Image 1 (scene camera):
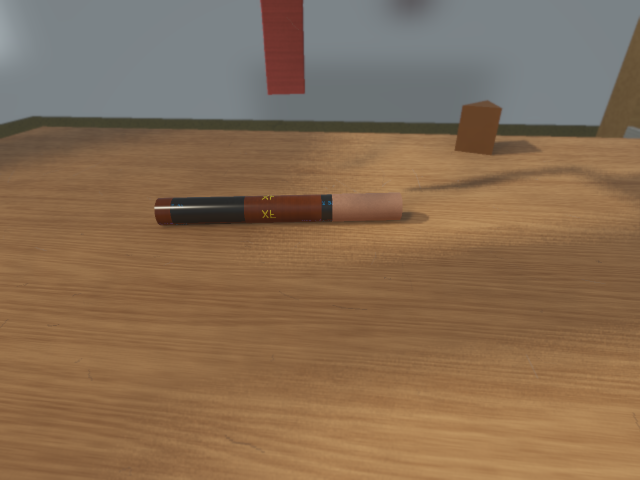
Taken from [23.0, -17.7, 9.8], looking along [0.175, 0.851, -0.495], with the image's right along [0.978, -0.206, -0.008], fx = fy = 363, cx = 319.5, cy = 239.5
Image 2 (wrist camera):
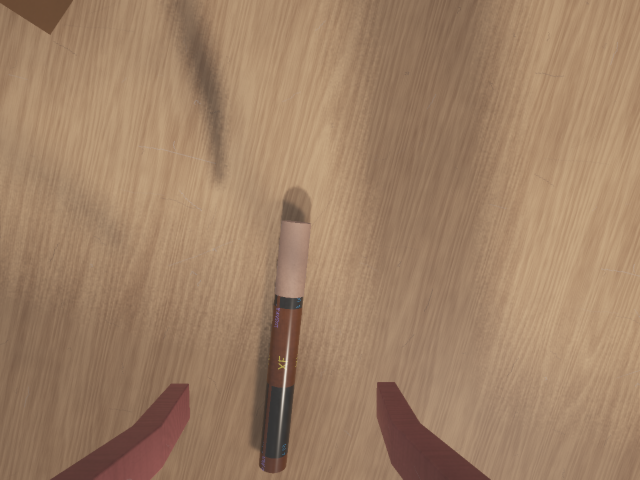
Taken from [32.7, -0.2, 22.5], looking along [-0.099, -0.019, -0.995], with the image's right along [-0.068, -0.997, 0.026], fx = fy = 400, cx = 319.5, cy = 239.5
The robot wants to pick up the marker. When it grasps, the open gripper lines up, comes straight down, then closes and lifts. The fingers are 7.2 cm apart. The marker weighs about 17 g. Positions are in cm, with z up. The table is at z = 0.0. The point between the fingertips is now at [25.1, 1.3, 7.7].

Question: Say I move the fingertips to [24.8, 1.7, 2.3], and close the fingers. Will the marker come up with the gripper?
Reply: No.

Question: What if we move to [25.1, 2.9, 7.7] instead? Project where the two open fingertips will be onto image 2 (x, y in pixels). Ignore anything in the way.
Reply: [148, 404] and [335, 402]

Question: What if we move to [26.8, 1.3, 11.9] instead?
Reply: [137, 416] and [397, 413]

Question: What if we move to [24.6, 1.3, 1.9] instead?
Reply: [223, 355] and [358, 355]
